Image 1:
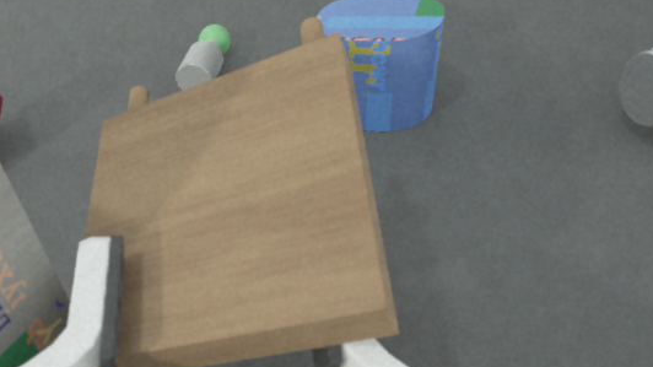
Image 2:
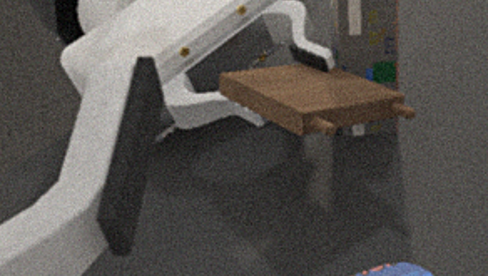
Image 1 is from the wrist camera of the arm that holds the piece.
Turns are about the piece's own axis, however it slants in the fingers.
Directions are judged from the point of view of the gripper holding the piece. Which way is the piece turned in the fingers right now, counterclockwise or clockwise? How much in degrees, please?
counterclockwise, 30°
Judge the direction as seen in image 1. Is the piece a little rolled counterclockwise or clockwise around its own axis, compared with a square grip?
counterclockwise
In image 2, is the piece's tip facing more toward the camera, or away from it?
toward
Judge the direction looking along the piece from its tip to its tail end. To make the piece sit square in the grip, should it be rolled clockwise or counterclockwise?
counterclockwise
